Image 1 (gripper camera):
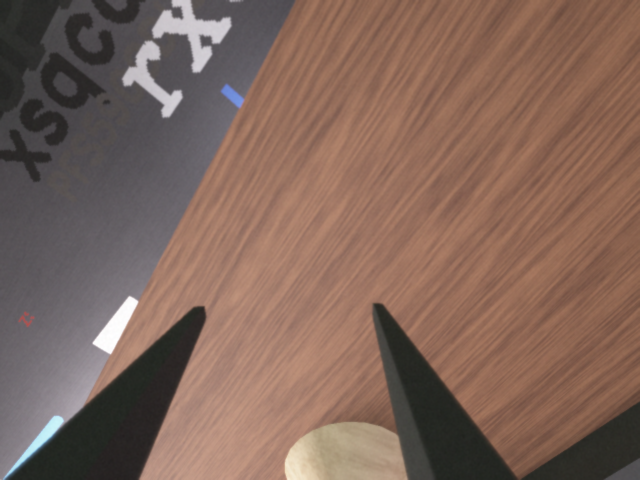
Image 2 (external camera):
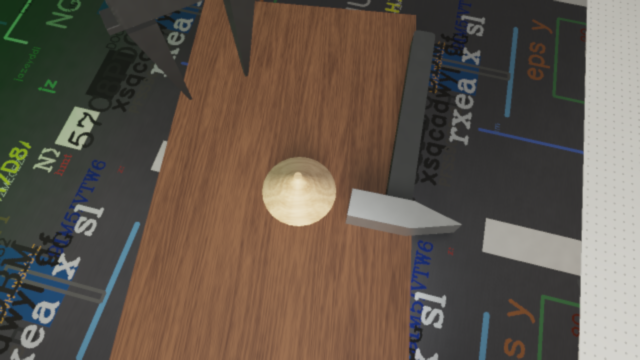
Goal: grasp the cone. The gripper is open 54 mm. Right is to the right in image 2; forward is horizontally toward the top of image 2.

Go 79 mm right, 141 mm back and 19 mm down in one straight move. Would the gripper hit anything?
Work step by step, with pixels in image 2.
Path of the gripper's tip: (218, 86) to (299, 236)
Height above the table: 29 mm to 10 mm
After 101 mm, a finger hits the cone at (295, 165).
Answer: Yes.
